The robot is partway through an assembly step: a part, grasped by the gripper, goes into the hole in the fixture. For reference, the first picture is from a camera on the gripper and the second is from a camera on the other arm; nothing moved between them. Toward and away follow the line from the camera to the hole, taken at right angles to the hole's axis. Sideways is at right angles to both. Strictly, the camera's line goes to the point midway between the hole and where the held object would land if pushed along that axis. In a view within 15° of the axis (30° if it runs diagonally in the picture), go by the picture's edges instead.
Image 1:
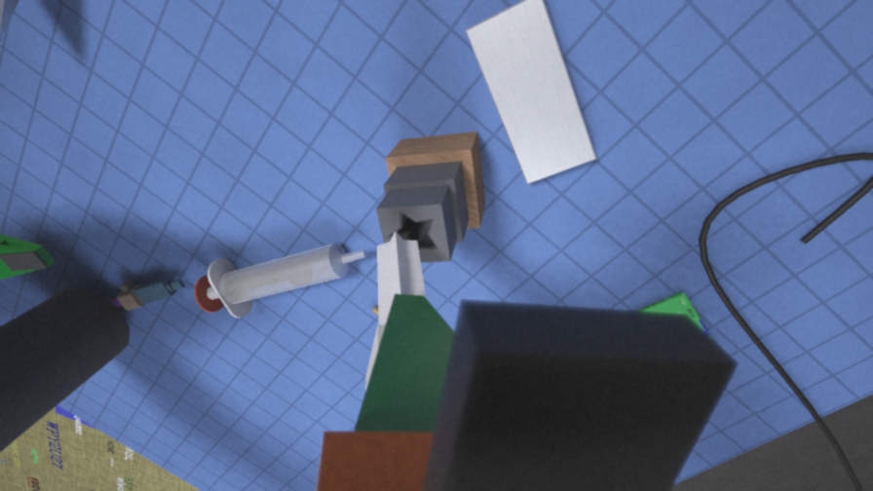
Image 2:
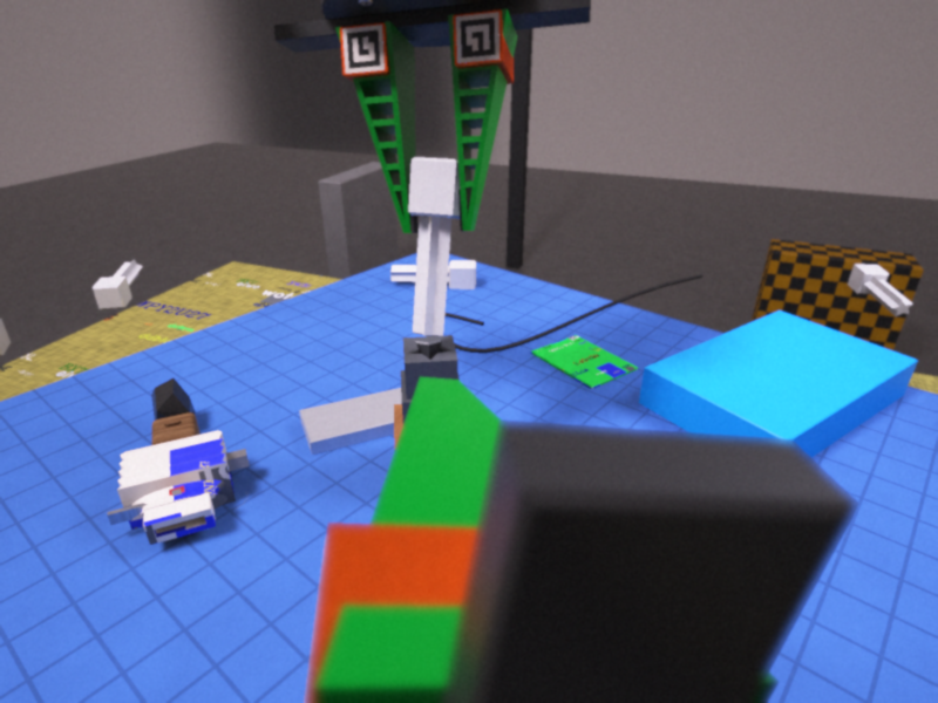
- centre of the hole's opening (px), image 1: (413, 235)
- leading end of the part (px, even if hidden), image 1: (397, 247)
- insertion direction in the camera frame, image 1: [0.18, -0.47, 0.86]
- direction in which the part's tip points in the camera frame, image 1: [-0.12, -0.54, 0.83]
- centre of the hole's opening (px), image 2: (429, 348)
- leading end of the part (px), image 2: (429, 334)
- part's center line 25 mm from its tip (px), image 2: (433, 274)
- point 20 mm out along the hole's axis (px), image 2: (427, 305)
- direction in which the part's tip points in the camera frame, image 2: [-0.08, 0.98, 0.20]
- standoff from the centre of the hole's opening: 8.6 mm
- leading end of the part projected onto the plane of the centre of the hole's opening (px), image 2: (430, 352)
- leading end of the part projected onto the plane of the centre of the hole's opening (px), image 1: (403, 236)
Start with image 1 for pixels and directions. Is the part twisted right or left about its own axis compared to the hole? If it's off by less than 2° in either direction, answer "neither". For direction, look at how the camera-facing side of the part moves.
right
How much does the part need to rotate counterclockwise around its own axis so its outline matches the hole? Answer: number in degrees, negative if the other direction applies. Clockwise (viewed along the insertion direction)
23
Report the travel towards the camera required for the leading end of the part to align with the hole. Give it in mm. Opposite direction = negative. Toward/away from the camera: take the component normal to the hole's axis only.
2.0
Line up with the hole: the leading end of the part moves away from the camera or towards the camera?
towards
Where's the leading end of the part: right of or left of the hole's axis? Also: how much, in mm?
3.0 mm left
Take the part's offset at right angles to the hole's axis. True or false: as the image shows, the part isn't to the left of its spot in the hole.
False
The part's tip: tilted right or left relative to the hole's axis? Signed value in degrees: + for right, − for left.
-17
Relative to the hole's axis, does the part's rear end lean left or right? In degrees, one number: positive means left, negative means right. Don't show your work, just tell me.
-17
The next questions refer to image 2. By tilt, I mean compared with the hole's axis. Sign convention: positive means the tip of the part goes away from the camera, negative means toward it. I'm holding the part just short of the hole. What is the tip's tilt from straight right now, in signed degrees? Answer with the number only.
-16
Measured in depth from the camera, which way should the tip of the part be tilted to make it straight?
Away from the camera
